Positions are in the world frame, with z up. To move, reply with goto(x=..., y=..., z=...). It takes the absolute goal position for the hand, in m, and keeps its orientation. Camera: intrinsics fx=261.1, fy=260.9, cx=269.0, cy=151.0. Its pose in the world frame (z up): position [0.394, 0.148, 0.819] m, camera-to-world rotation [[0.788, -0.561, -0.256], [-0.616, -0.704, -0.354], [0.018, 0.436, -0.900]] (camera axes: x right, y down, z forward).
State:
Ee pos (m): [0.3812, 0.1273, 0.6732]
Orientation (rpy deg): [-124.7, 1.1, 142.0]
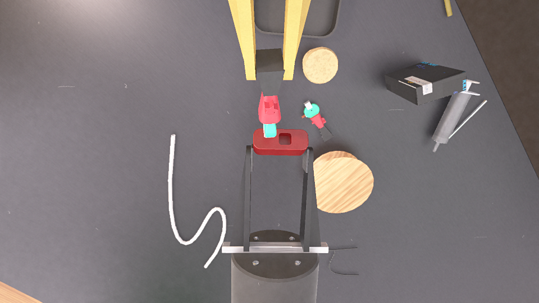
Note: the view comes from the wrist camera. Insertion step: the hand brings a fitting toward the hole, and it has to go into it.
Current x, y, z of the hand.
[0.3812, 0.1273, 0.6732]
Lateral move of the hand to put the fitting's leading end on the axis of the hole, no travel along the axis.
goto(x=0.3902, y=0.1188, z=0.6736)
